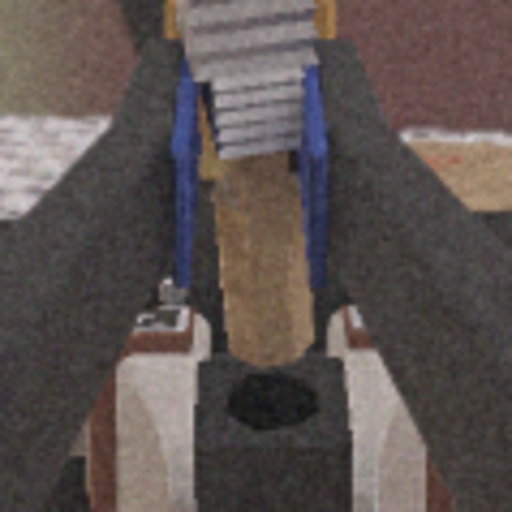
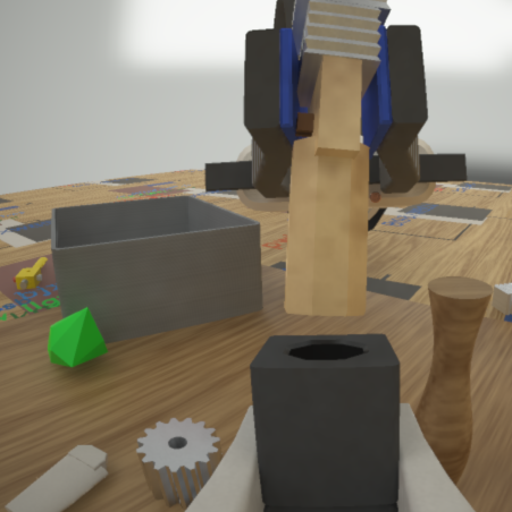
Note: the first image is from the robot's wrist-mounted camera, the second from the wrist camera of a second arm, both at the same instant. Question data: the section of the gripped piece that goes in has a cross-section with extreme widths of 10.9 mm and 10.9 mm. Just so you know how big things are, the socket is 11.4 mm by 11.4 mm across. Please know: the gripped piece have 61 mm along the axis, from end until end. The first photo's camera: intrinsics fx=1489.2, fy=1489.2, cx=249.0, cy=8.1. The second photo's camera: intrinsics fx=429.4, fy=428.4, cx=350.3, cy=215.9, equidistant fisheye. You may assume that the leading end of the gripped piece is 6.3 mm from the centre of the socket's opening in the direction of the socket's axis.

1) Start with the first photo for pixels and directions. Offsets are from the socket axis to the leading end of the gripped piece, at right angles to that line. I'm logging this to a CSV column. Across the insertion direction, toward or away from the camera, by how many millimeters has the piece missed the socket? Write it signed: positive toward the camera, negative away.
-4.6
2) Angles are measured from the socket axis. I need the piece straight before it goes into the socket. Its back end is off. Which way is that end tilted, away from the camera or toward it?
Toward the camera.
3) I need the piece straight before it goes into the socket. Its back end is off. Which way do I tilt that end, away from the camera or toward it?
Away from the camera.
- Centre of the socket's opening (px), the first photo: (271, 400)
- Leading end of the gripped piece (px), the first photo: (270, 340)
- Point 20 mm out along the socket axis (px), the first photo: (269, 265)
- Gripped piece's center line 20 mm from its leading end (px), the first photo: (260, 215)
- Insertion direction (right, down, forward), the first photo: [0.02, 0.94, 0.33]
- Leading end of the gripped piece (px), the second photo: (323, 313)
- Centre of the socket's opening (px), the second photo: (326, 348)
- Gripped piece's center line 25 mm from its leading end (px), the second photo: (330, 143)
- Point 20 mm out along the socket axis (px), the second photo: (323, 218)
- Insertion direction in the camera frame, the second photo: [0.02, 1.00, -0.06]
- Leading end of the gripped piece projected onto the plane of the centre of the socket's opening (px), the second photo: (325, 356)
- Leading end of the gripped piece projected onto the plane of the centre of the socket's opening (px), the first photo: (271, 380)
